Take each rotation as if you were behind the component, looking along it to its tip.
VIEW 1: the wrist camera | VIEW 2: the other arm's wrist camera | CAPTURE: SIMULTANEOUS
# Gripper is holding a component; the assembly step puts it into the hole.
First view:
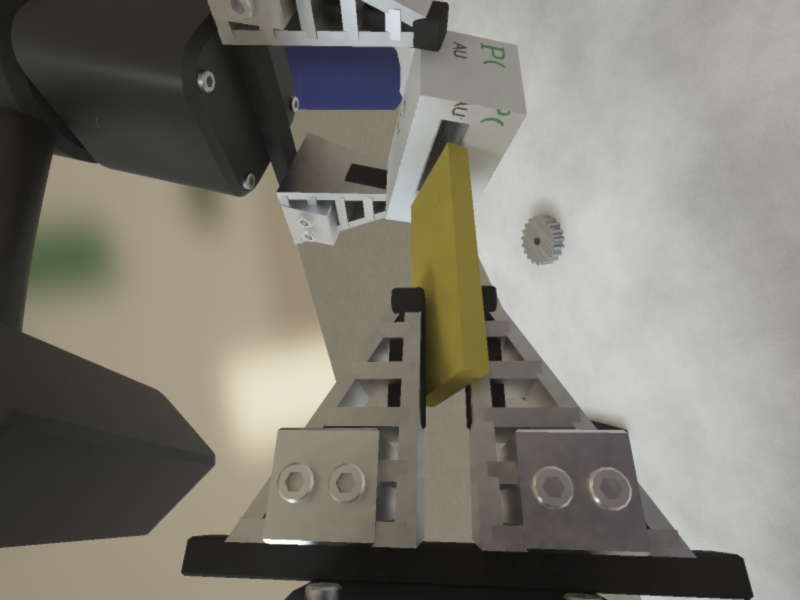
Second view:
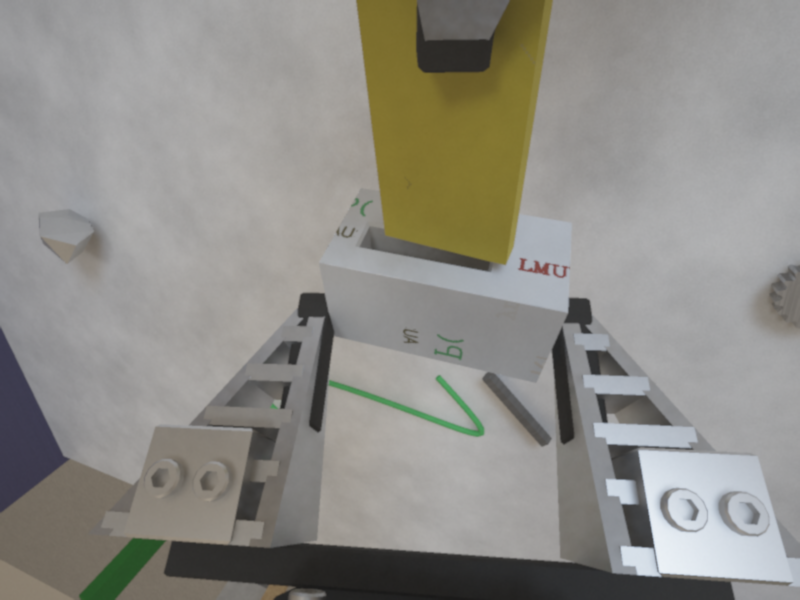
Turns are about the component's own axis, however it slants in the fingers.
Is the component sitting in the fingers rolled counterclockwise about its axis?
no
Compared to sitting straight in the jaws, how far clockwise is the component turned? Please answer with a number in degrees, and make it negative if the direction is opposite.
26
